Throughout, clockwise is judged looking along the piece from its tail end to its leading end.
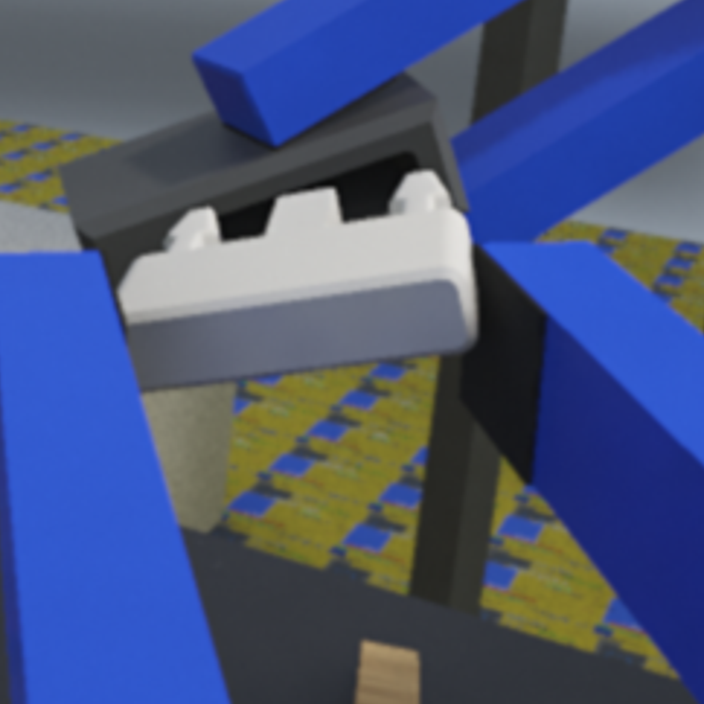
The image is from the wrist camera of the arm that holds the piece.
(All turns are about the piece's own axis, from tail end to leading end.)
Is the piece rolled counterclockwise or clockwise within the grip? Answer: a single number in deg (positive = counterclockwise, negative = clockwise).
14
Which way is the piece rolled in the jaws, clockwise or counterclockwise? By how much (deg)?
Counterclockwise, 14°
